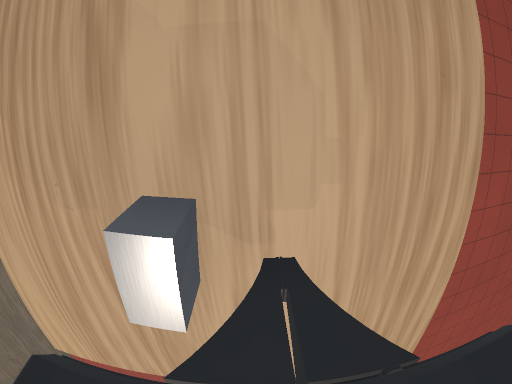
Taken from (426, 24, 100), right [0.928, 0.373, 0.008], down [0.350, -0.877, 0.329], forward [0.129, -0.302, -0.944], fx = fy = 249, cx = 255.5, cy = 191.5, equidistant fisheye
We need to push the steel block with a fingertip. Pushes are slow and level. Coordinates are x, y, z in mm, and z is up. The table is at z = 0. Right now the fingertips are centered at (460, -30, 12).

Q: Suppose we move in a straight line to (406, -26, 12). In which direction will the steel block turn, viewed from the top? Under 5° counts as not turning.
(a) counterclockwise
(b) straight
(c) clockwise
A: a

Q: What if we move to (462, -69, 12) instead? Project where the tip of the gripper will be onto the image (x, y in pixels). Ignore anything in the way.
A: (250, 319)
